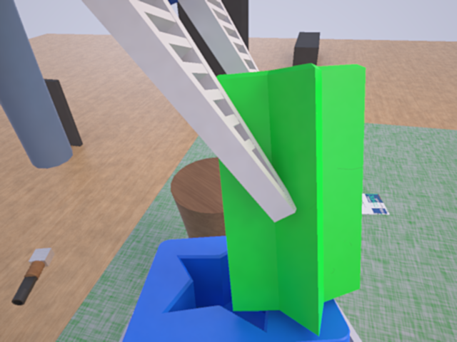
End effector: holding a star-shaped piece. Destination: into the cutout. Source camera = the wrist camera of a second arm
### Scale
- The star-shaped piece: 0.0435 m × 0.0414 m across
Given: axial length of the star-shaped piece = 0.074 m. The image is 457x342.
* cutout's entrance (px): (232, 276)
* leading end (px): (291, 289)
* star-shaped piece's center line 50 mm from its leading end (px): (285, 151)
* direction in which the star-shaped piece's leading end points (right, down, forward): [0.09, 0.97, 0.25]
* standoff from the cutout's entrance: 1 mm
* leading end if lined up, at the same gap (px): (232, 273)
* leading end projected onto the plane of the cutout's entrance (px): (291, 292)

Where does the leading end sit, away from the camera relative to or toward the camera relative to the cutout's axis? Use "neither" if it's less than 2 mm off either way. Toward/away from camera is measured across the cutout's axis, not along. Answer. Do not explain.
toward

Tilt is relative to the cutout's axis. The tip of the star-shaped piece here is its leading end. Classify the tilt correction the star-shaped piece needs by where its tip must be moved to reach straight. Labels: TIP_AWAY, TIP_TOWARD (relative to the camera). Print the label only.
TIP_AWAY

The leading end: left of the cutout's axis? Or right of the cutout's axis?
right

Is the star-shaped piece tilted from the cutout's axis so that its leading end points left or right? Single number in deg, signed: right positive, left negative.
2

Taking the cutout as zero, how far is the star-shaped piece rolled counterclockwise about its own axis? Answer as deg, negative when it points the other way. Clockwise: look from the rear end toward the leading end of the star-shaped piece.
-11

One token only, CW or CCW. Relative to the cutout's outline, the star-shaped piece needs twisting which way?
CCW
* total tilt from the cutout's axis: 3°
